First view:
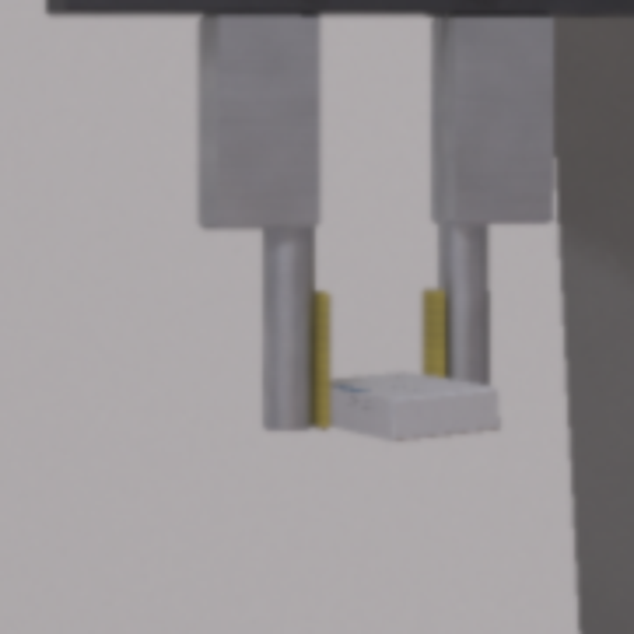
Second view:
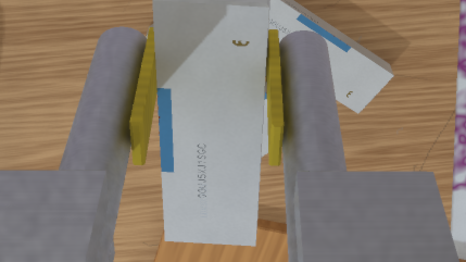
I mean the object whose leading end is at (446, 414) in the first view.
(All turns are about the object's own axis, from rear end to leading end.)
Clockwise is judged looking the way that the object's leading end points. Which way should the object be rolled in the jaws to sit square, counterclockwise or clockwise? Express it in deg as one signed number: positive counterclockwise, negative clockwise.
4
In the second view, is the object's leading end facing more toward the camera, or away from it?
away
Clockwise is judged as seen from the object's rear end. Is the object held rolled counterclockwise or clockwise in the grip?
clockwise
